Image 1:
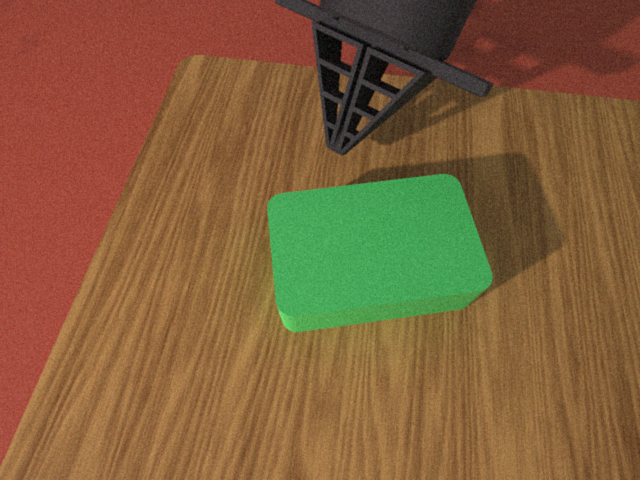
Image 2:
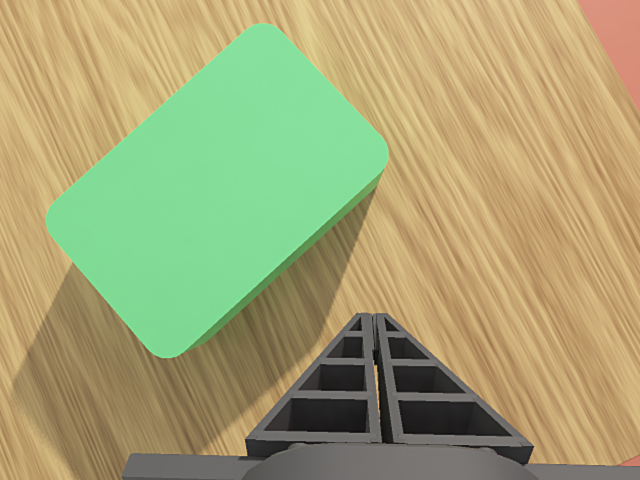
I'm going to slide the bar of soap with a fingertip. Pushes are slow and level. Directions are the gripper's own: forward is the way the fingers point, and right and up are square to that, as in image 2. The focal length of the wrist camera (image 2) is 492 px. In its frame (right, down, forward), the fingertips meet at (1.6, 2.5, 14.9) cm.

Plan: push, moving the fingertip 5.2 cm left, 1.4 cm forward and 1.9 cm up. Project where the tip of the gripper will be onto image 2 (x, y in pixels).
(203, 242)

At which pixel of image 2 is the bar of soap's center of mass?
(226, 194)

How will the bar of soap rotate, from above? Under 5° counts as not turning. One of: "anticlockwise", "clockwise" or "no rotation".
clockwise

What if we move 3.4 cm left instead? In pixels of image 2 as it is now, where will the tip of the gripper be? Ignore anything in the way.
(258, 319)
